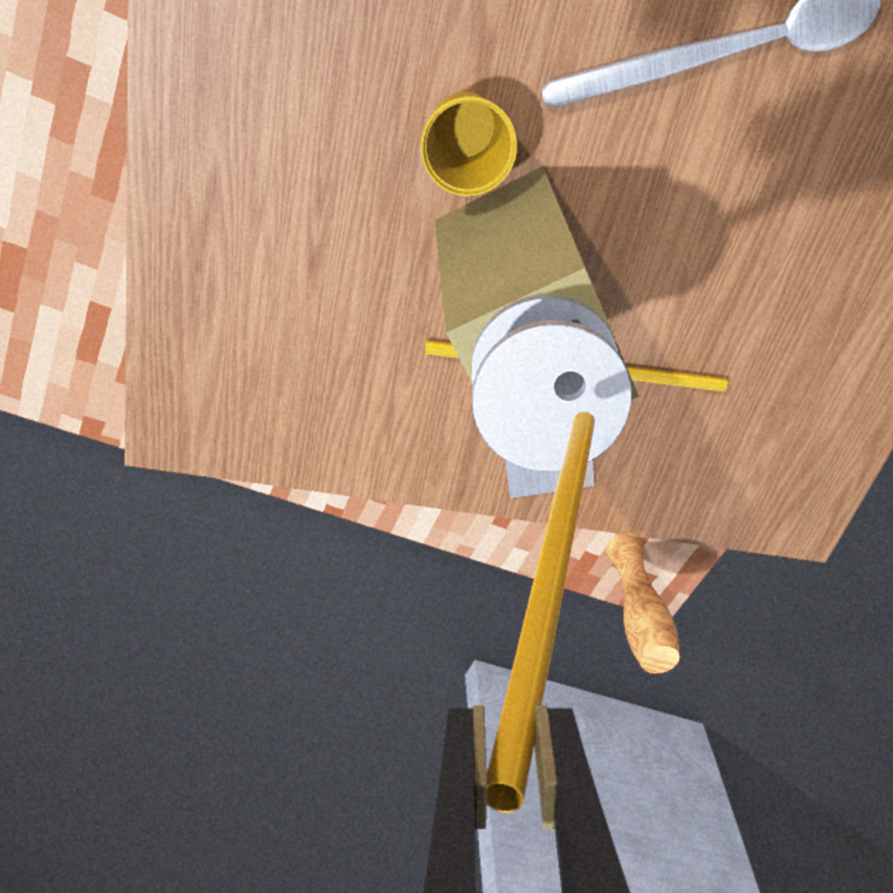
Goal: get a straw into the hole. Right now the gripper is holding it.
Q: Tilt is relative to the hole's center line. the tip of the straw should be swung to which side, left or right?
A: left

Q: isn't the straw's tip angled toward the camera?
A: no

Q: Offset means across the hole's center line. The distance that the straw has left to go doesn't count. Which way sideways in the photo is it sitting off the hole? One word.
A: right

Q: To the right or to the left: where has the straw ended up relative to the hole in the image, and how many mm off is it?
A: To the right, 1.7 mm

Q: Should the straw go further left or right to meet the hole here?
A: left

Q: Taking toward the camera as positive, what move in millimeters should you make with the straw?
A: 4.0 mm
